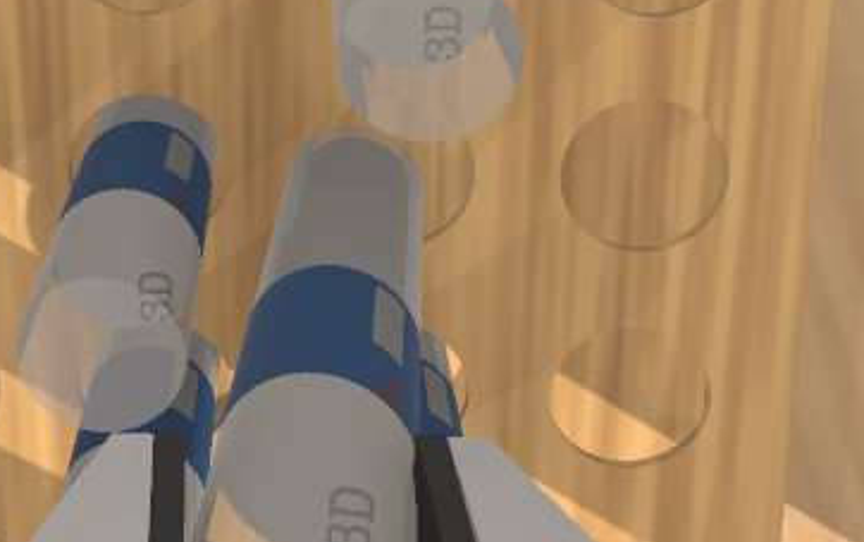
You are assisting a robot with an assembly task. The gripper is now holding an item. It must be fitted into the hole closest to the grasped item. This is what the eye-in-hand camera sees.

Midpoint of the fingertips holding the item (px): (297, 491)

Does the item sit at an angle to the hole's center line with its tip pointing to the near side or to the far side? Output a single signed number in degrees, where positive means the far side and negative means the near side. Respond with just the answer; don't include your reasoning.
3

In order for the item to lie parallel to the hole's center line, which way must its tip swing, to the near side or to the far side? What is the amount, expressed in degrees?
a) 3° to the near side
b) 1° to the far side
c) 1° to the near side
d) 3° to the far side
a
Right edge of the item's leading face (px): (416, 181)
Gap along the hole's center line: 3.2 mm
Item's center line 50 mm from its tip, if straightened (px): (377, 427)
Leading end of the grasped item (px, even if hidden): (355, 185)
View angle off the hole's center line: 24°
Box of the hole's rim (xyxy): [312, 97, 474, 247]

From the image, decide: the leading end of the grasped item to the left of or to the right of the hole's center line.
Left

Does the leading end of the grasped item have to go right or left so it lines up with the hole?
Right
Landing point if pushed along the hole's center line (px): (354, 174)

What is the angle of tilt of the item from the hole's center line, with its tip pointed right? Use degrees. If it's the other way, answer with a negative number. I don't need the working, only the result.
5
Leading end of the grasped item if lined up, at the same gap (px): (394, 184)
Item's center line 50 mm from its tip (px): (324, 407)
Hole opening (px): (392, 173)
